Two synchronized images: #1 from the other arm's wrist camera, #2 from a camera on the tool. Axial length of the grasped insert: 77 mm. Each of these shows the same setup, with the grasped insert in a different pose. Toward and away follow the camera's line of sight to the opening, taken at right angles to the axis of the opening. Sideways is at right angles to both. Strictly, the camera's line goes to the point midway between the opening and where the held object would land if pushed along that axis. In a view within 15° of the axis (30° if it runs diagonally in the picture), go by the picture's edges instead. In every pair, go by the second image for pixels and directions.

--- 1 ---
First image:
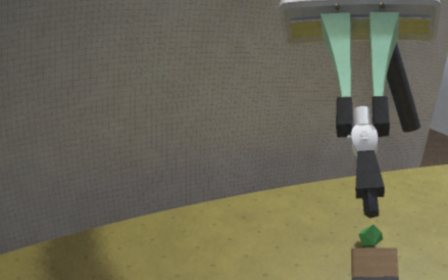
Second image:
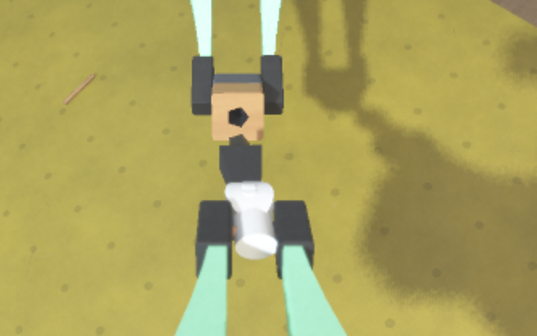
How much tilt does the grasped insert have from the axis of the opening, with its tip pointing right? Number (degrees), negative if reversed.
-3
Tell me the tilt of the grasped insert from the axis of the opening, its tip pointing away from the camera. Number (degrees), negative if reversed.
0
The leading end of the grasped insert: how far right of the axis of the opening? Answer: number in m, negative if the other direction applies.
0.000
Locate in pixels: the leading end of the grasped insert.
[238, 143]
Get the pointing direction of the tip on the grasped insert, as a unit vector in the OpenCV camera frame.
[-0.07, -0.45, 0.89]
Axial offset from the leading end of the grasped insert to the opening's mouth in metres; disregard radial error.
0.026 m

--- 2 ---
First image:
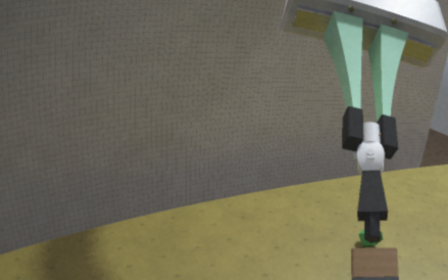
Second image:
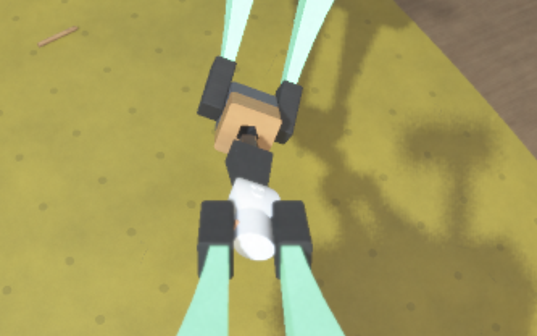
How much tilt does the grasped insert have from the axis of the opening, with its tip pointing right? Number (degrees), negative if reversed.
0
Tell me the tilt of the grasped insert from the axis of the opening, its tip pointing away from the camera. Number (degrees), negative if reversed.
0
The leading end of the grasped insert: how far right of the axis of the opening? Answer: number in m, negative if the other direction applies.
0.000
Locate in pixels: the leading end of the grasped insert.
[248, 143]
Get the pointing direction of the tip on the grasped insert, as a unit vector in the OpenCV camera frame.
[-0.01, -0.45, 0.89]
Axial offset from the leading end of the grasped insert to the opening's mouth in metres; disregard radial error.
0.010 m

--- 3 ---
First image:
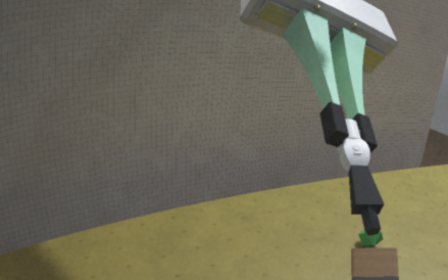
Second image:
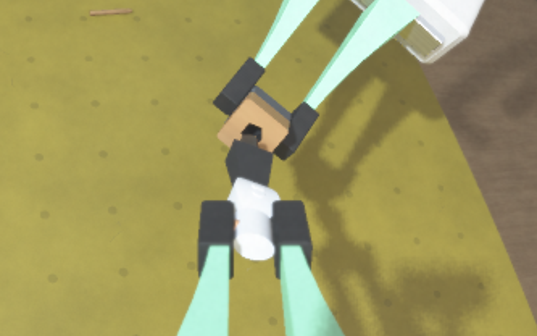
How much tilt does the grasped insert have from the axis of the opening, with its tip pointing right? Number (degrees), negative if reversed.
-9
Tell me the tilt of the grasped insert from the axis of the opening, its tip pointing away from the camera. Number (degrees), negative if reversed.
-3
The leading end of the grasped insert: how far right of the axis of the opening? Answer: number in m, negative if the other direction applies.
0.000
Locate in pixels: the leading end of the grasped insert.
[248, 143]
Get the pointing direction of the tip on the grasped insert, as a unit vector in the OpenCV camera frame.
[-0.01, -0.45, 0.89]
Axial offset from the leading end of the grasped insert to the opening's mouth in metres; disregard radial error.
0.014 m

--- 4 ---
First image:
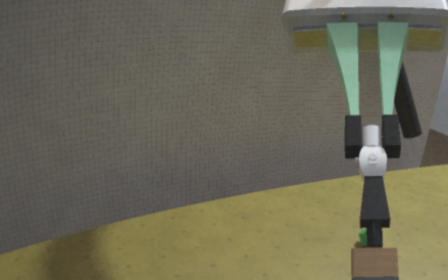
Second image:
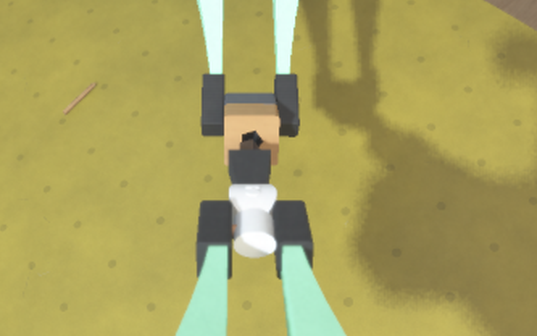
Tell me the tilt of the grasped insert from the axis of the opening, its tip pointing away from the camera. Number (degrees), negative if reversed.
+2
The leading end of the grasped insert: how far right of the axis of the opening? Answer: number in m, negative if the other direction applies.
-0.001
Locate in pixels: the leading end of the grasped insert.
[249, 148]
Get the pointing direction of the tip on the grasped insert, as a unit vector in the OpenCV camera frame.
[-0.01, -0.42, 0.91]
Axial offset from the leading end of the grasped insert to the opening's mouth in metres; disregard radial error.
0.006 m
